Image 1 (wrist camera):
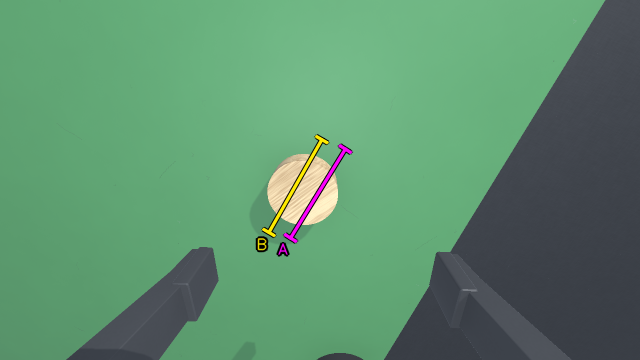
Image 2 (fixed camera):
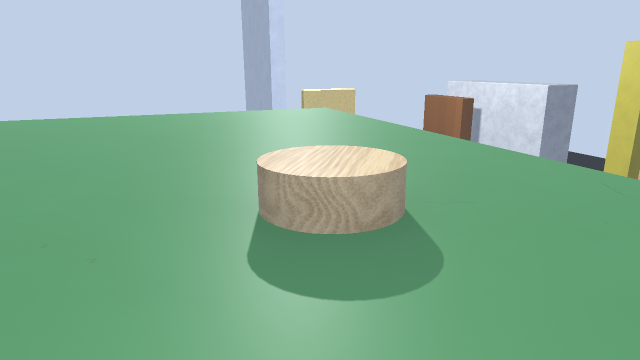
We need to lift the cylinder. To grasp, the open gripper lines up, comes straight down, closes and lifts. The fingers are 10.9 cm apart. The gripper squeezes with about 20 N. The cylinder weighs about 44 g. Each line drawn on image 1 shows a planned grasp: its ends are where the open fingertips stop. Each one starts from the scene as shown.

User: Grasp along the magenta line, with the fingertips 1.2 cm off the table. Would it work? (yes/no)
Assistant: yes

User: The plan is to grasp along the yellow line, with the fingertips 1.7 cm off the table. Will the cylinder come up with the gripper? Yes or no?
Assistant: Yes

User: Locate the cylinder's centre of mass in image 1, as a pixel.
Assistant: (303, 189)
